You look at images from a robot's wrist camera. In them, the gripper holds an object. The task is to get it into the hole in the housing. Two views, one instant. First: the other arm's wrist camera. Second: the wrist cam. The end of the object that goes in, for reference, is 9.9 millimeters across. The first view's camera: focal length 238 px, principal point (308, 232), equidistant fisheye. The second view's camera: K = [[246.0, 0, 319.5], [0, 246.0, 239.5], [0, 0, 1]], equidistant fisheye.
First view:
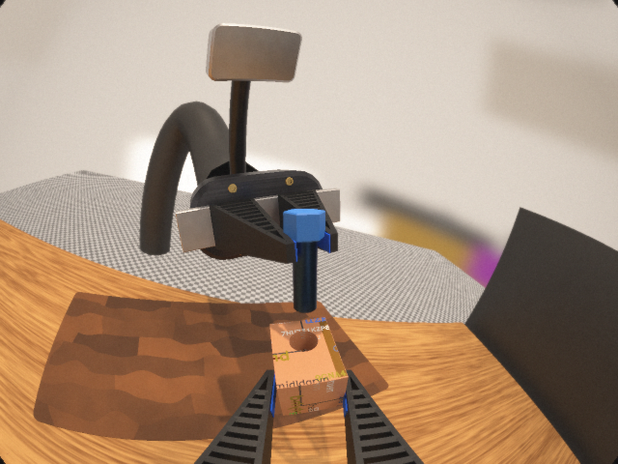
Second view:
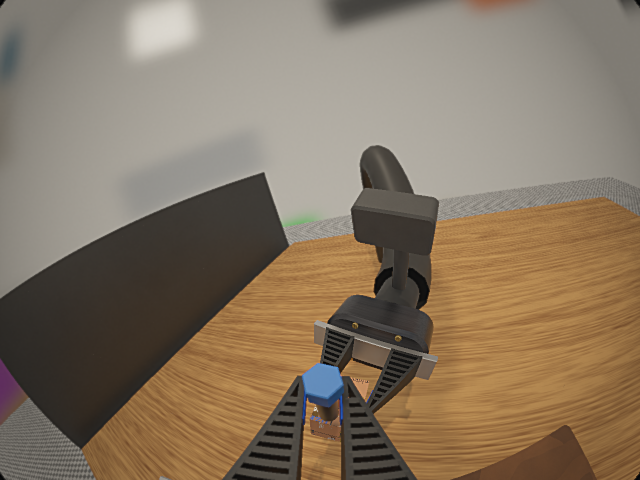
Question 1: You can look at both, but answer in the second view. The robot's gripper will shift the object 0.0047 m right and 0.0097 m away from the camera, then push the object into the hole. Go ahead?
No. Tilt the object's tail end 4 degrees right and 8 degrees away from the camera, pivoting on its tip. Then make that move, and guide it straight in.
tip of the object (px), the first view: (305, 308)
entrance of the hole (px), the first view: (303, 340)
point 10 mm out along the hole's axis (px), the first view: (302, 323)
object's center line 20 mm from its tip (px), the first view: (304, 264)
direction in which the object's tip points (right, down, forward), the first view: [0.00, 0.98, 0.21]
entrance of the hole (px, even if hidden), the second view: (338, 405)
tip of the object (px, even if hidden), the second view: (328, 413)
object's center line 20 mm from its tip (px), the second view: (326, 399)
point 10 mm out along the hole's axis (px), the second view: (339, 397)
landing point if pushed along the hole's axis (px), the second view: (328, 420)
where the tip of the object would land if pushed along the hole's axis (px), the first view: (305, 323)
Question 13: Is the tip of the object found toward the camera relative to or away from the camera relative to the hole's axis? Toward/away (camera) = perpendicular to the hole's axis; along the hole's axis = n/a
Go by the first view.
away
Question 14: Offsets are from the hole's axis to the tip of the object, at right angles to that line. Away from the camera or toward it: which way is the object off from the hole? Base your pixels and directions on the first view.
away
